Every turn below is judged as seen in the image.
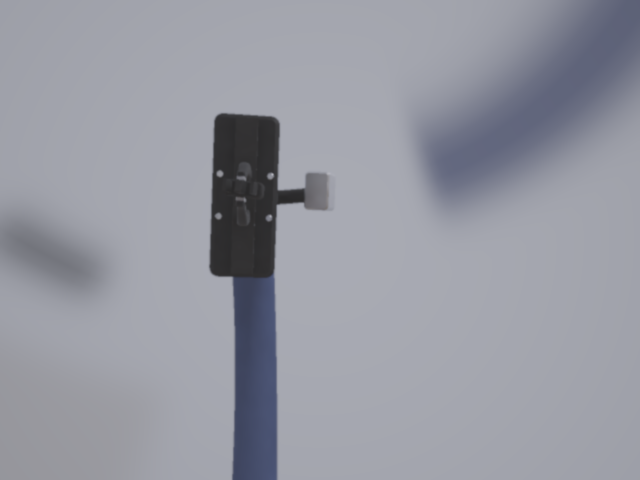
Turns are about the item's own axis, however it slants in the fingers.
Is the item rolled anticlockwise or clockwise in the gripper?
clockwise
